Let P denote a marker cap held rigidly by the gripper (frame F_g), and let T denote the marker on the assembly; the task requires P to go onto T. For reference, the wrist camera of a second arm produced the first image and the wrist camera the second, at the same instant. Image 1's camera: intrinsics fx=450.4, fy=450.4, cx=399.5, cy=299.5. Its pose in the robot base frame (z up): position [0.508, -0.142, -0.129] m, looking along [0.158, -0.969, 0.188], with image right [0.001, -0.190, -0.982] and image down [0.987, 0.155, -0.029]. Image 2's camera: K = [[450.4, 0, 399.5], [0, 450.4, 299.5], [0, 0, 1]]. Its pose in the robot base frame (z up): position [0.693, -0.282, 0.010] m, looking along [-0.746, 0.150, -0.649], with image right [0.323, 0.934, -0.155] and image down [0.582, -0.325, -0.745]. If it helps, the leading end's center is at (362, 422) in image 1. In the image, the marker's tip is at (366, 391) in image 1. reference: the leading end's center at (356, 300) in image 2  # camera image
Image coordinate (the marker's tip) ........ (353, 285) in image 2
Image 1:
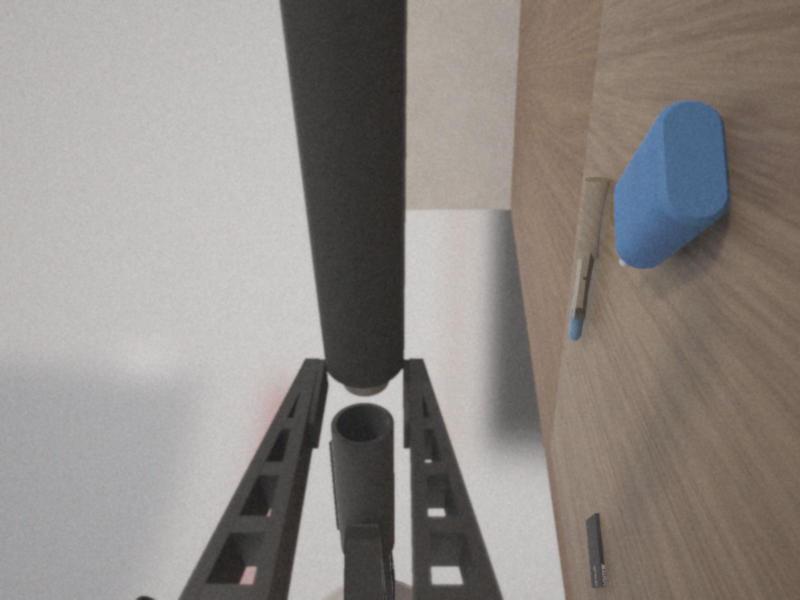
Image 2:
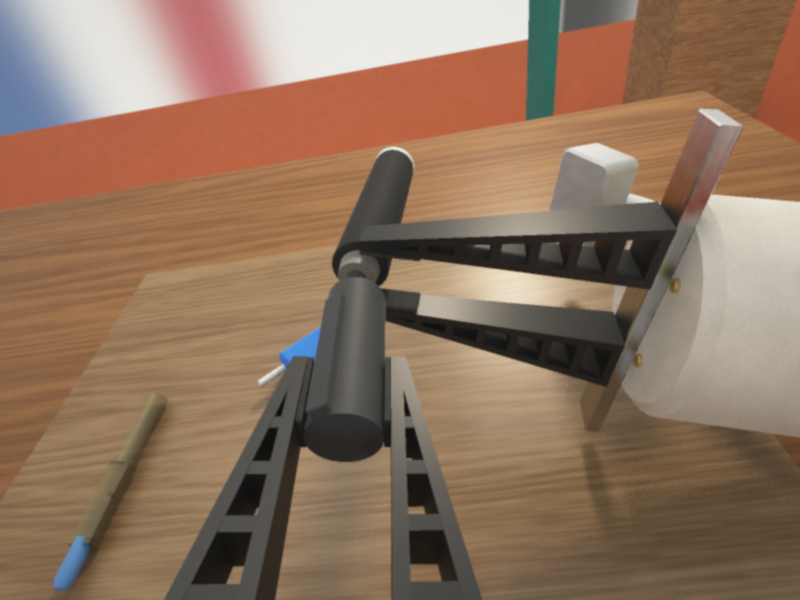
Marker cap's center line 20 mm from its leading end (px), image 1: (364, 468)

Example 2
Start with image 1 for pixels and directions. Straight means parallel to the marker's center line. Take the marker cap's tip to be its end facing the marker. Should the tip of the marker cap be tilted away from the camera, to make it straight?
No
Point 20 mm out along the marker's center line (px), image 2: (342, 319)
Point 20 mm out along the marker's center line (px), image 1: (369, 433)

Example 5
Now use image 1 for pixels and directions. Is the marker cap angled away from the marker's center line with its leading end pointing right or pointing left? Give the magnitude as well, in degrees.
Right, 1.0°

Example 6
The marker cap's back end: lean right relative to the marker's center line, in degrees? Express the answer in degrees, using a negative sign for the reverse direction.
-1.0
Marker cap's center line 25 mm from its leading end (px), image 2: (352, 349)
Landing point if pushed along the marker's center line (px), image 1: (360, 398)

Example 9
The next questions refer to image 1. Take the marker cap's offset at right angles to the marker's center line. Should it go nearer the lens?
No

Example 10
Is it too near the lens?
Yes
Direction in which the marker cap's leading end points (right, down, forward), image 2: [-0.02, -0.61, 0.79]
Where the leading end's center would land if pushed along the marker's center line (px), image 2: (362, 282)
